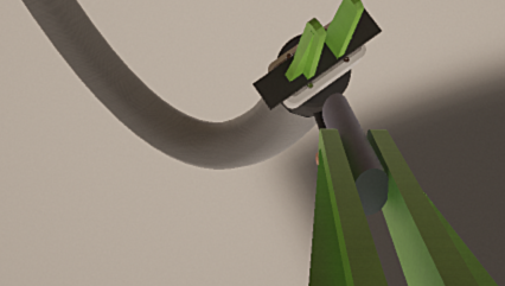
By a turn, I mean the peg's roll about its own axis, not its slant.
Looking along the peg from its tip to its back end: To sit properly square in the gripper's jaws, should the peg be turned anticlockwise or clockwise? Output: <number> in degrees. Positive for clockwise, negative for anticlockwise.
13
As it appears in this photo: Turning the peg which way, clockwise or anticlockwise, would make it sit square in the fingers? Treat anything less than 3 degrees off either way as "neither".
Anticlockwise
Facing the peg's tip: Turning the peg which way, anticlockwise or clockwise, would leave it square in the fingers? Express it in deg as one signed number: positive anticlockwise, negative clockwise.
-13
